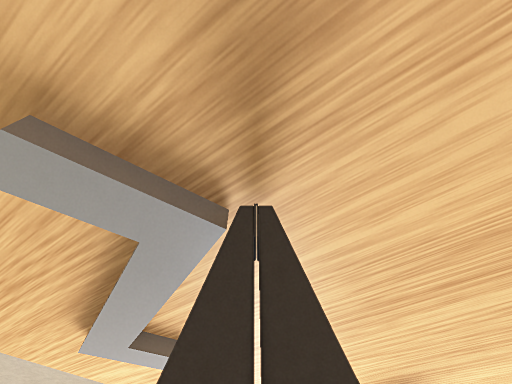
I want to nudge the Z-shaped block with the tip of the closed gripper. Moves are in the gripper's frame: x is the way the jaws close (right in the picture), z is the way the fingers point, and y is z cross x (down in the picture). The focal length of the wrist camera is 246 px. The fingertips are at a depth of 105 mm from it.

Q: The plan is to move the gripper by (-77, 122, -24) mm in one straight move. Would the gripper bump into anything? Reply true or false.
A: true
